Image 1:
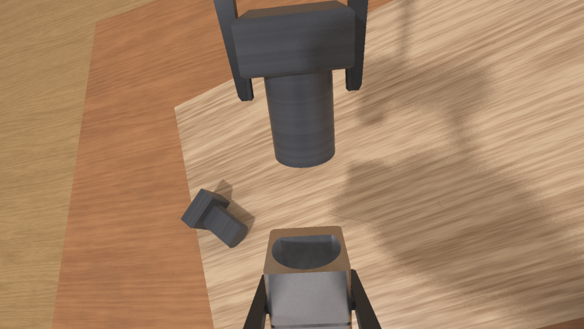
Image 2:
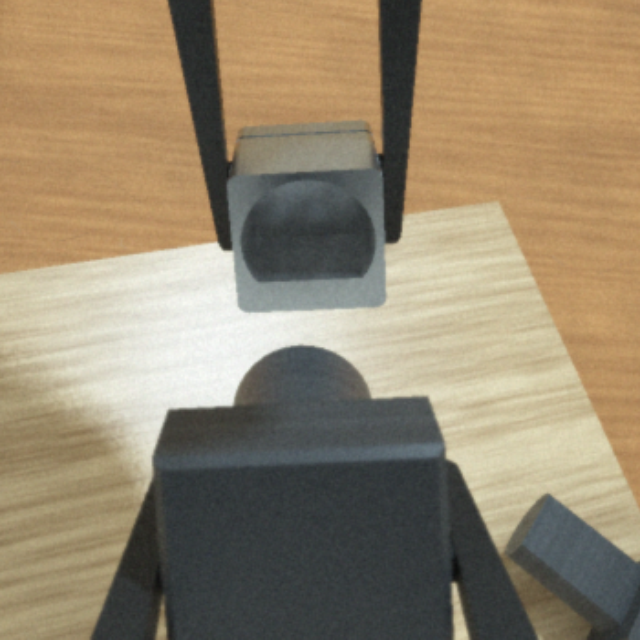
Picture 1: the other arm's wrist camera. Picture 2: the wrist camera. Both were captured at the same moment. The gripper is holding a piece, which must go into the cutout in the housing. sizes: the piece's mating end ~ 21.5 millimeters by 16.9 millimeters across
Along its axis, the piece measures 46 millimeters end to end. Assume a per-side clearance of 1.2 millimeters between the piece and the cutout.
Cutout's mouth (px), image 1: (306, 247)
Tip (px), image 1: (304, 152)
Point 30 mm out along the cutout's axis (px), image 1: (299, 164)
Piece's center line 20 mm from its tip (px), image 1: (300, 98)
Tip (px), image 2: (303, 413)
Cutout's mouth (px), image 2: (308, 243)
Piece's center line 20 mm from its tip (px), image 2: (304, 474)
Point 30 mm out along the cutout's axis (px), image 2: (309, 330)
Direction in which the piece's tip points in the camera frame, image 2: [0.03, -0.12, 0.99]
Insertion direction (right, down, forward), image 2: [0.04, -0.33, 0.94]
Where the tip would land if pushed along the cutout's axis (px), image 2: (302, 314)
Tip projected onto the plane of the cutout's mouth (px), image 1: (310, 225)
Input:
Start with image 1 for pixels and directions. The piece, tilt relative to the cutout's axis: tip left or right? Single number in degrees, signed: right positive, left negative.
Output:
+1
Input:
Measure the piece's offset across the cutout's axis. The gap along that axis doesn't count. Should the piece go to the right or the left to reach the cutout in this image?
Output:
The left
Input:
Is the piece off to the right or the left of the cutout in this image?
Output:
The right
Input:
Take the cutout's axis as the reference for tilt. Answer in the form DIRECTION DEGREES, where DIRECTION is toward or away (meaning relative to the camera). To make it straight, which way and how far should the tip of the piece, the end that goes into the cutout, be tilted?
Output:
toward 13
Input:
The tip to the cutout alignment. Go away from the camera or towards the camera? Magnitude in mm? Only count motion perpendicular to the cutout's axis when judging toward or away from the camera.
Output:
14.3 mm towards
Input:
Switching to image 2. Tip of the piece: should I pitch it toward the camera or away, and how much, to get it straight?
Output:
Toward, 13°
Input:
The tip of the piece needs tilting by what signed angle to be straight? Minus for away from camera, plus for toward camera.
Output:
+13°
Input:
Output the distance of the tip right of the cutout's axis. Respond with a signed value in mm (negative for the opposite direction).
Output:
-1.1
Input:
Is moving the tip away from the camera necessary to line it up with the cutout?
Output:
No
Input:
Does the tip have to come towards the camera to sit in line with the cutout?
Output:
Yes
